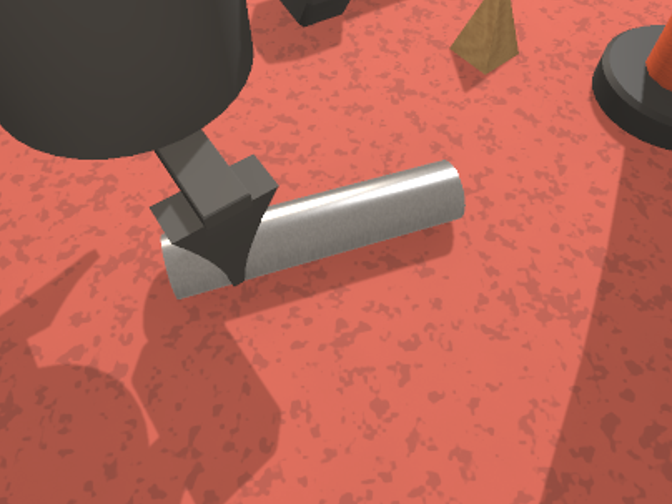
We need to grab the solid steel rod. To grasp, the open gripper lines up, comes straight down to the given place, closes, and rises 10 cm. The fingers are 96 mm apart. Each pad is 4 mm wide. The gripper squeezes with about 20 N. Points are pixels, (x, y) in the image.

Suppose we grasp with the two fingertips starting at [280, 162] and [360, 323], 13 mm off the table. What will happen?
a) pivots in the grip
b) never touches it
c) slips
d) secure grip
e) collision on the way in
d
